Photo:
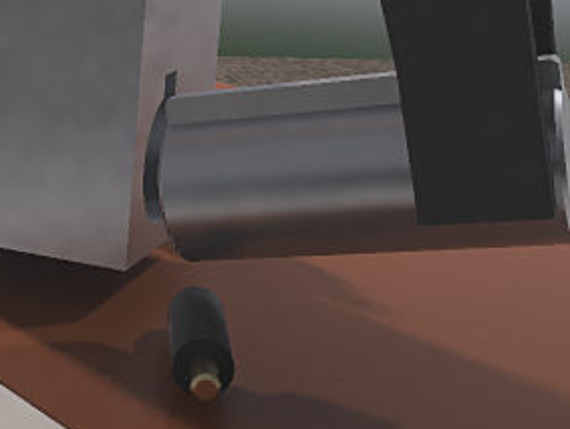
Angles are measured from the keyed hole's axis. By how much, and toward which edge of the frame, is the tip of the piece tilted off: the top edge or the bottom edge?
13° toward the bottom edge
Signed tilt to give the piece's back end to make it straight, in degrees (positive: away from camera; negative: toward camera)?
+4°
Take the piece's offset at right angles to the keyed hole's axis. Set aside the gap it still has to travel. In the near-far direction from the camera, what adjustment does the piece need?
Move it farther from the camera.
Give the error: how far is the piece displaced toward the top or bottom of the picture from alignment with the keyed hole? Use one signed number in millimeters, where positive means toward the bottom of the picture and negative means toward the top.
+6.5 mm
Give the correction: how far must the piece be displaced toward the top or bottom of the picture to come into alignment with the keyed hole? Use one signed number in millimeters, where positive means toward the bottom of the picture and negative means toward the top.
-6.5 mm
